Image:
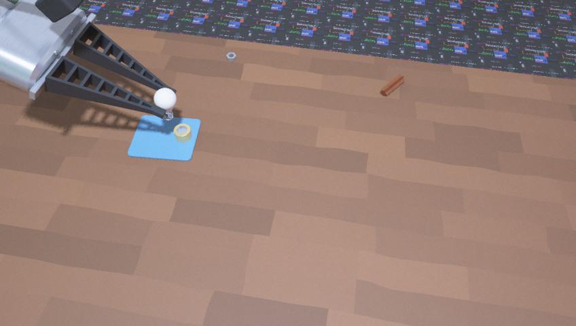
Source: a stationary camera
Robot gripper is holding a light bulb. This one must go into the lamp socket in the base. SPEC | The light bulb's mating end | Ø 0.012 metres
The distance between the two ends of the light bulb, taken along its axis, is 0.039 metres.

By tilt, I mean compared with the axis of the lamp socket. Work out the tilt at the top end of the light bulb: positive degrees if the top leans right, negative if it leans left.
+5°
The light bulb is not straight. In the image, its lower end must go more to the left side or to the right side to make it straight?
right
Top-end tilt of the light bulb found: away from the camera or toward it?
The top end is tilted 7° away from the camera.
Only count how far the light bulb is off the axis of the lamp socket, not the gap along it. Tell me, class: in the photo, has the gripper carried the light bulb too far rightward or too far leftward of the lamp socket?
It has carried it too far leftward.
